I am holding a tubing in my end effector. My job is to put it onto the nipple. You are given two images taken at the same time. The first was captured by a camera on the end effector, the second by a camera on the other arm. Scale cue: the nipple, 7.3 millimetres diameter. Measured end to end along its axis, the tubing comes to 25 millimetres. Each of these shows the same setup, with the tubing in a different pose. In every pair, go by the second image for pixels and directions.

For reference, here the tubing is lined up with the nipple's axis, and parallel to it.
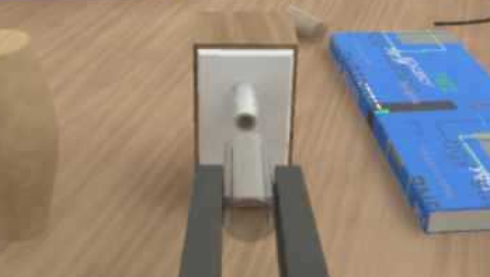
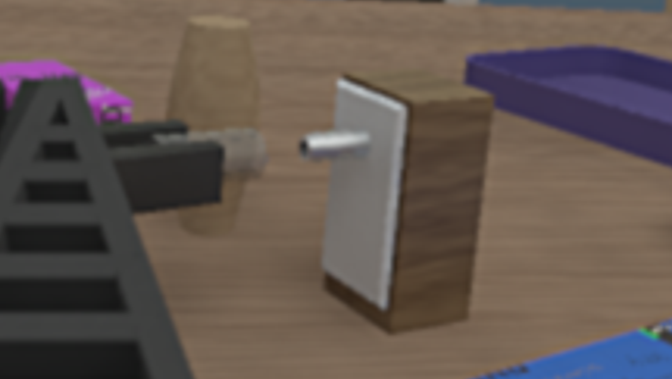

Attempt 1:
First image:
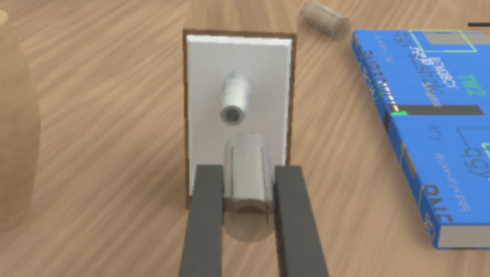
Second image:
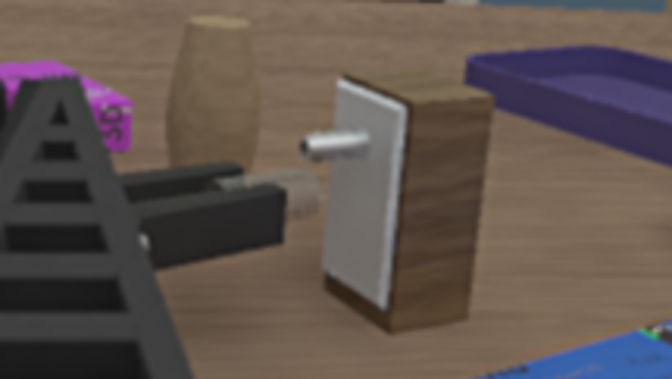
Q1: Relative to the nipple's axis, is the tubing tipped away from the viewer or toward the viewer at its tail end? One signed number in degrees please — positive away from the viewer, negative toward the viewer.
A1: -4

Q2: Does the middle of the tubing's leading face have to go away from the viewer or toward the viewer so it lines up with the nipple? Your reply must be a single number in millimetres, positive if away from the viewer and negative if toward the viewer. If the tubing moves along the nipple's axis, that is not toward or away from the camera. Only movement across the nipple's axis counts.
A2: 0.2

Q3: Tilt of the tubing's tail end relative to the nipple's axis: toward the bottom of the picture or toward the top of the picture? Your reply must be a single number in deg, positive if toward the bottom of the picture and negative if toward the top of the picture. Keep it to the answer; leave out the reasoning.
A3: 2

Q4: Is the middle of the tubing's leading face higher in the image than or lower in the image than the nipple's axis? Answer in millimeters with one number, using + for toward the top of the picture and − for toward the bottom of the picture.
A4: -10.2

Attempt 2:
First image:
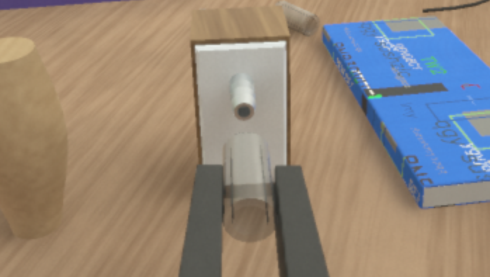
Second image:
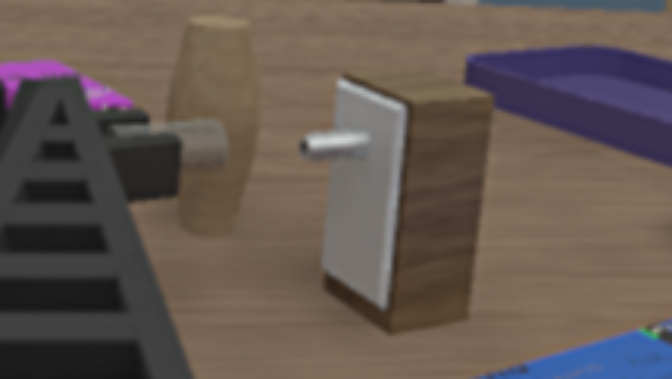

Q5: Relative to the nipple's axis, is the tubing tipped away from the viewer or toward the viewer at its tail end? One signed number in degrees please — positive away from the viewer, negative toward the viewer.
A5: 1

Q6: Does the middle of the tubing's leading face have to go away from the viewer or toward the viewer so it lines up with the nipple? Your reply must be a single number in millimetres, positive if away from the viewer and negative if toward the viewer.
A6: 0.2

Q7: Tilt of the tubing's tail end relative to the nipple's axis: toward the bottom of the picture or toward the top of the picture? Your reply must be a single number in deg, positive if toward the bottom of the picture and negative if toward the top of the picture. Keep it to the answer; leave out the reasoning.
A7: 0

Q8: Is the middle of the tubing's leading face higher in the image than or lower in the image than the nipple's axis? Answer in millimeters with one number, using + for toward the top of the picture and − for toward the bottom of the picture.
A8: 2.6
